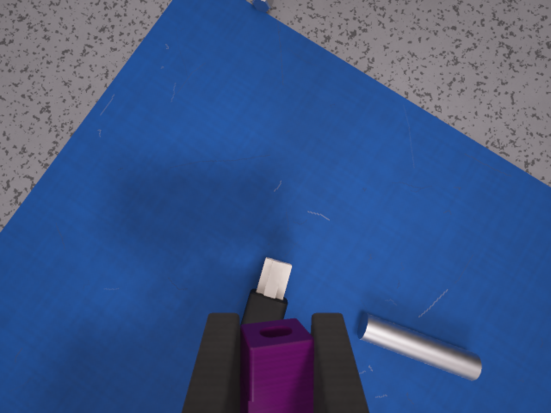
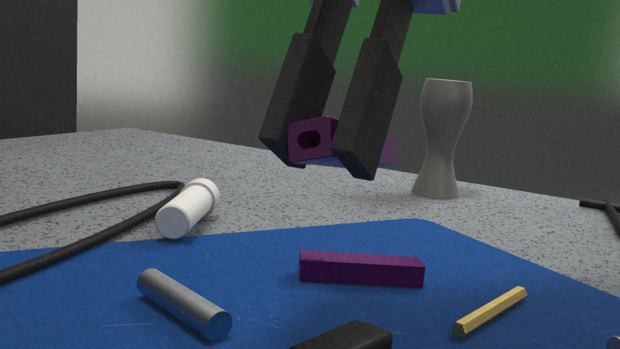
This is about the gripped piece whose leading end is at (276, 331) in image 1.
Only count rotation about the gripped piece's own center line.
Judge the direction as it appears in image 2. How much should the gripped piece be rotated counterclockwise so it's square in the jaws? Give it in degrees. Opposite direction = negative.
-17.0

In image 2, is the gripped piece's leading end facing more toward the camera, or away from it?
Toward
